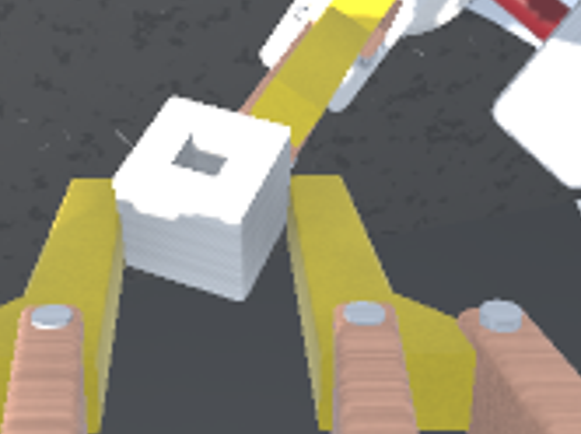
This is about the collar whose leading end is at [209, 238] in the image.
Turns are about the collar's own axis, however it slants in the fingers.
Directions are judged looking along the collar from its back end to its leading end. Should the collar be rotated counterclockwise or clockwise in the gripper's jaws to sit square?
counterclockwise

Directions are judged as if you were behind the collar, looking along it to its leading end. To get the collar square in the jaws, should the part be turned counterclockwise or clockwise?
counterclockwise

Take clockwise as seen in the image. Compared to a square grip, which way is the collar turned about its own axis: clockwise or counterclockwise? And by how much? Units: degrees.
clockwise, 24.7°
